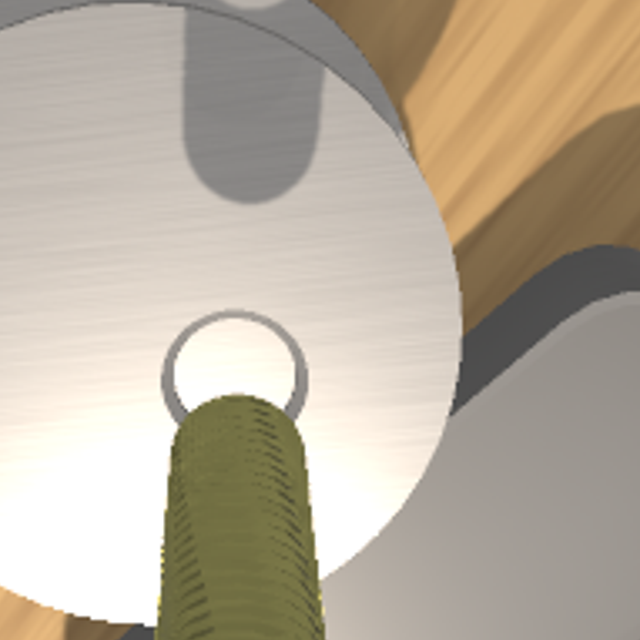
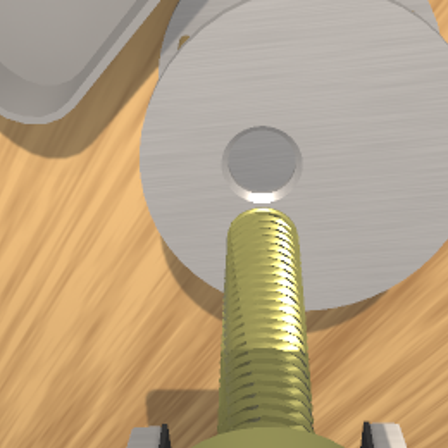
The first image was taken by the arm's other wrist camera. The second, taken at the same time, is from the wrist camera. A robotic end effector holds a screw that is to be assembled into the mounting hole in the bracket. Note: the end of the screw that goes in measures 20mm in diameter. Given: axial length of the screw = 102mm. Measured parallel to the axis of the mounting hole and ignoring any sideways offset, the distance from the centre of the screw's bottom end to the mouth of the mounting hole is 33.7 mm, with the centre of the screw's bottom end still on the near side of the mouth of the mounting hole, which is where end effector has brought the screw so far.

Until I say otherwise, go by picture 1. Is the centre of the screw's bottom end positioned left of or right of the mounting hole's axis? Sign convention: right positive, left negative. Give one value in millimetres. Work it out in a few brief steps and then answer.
Tip at (237, 455), mounting hole at (234, 383)
Gap along the axis ≈ 33.7 mm
Pushed straight in, it lands at (235, 365)
Its miss has a component of 1.1 px right
Scale that way ≈ 6.03 px/mm
Offset = 1.1 / 6.03 = 0.2 mm
Answer: 0.2
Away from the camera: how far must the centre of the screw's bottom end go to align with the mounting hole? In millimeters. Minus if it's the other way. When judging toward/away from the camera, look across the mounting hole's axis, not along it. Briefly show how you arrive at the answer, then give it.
Picture 1: tip at (237, 455), mounting hole at (234, 383)
Picture 2: tip at (262, 237), mounting hole at (262, 166)
Let g be the gap along the axis, d the offset away from picture 1's camera, and s the offset to the right in picture 1
s ≈ 0.2 mm
In picture 1 it looks 10.1 mm out along the axis: 0.38 g + 0.92 d = 10.1
In picture 2 it looks 18.3 mm out along the axis: 0.46 g - 0.89 d = 18.3
Solving: g = 33.9 mm, d = -3.0 mm
Answer: 3.0
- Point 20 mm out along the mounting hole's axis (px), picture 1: (235, 434)
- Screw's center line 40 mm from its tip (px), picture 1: (239, 601)
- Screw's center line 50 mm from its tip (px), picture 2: (264, 365)
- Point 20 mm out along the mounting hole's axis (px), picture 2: (262, 201)
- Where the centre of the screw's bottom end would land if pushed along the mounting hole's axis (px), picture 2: (261, 175)
